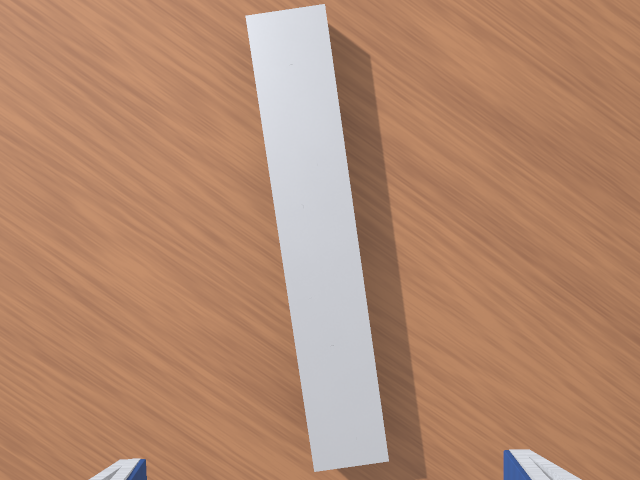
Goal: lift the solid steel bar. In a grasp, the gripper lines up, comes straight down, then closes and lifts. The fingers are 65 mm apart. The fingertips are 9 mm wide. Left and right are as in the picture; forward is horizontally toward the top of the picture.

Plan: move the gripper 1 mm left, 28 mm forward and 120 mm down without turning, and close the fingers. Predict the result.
It's held firmly, and lifts cleanly.
